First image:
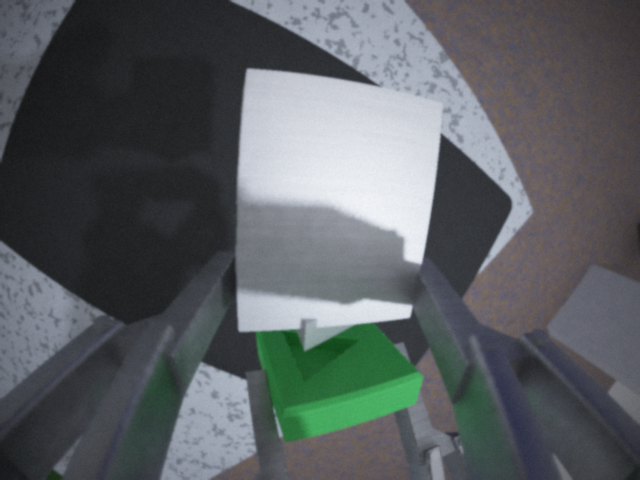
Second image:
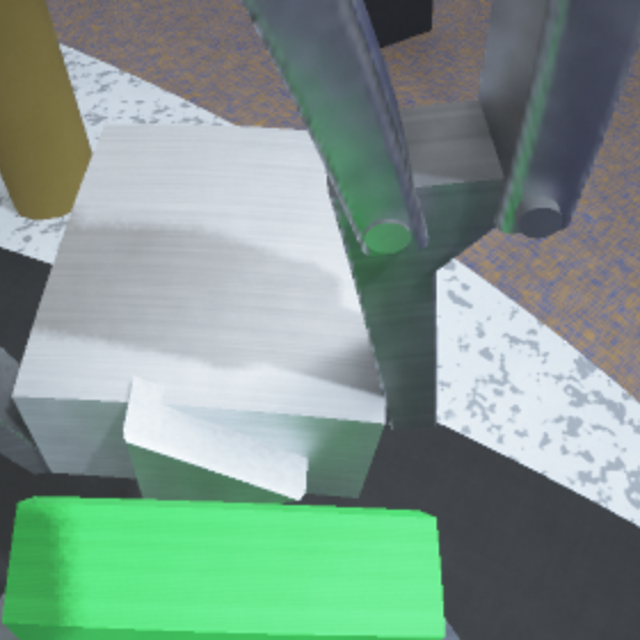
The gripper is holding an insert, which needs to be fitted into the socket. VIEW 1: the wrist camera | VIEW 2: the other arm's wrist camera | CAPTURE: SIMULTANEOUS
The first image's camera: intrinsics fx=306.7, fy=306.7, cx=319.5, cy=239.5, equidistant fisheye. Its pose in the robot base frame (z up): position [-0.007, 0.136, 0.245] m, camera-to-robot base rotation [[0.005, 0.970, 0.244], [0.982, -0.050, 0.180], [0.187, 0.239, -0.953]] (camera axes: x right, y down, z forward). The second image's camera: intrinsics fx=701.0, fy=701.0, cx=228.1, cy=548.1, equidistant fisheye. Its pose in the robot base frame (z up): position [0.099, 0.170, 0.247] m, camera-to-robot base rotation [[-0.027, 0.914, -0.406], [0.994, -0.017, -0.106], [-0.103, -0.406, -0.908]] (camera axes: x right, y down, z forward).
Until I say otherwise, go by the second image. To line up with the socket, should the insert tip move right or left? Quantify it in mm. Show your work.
Tip at [191, 490], socket at [187, 570]
Gap along the axis ≈ 12.3 mm
Pushed straight in, it lands at [188, 565]
Its miss has a component of 0.9 px right
Scale that way ≈ 6.65 px/mm
Offset = 0.9 / 6.65 = 0.1 mm
Final answer: 0.1 mm left
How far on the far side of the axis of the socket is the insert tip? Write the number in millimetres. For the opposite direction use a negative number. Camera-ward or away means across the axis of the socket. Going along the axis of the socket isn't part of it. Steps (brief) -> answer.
The second image: tip at [191, 490], socket at [187, 570]
The first image: tip at [318, 324], socket at [315, 348]
Let g be the gap along the axis, d the offset away from the second image's camera, and s the offset to the right in the second image
s ≈ 0.1 mm
In the second image it looks 12.4 mm out along the axis: 0.95 g - 0.32 d = 12.4
In the first image it looks 8.4 mm out along the axis: 0.79 g + 0.58 d + 0.21 s = 8.4
Solving: g = 12.3 mm, d = -2.3 mm
Final answer: -2.3
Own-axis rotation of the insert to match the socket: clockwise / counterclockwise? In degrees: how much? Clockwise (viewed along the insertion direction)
3° counterclockwise
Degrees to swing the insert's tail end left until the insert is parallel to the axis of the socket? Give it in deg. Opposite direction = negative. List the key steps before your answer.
Tip at [191, 490]
50 mm back along its center line: [225, 257]
If it were straight, that would be at [204, 255]
The difference has a component of 21.0 px right
At about 5.24 px/mm, that's 21.0 / 5.24 = 4.0 mm
Its tail end leans asin(4.0 / 50) = 5° that way, so its tip points left
Final answer: +5
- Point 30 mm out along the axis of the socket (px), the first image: [315, 275]
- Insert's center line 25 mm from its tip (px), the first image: [324, 256]
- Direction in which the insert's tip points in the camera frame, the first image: [-0.08, 0.96, 0.28]
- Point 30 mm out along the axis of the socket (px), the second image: [195, 402]
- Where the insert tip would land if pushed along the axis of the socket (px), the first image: [318, 351]
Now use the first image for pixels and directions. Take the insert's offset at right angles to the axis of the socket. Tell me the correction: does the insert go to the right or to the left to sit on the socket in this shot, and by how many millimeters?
To the left, 1.0 millimeters
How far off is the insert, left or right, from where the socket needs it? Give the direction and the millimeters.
1.0 mm right
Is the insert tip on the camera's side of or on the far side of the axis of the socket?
Camera's side
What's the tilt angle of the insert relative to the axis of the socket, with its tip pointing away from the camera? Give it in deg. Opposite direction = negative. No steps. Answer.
-1
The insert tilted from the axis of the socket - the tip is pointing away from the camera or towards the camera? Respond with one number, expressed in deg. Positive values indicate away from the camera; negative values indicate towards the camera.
-1
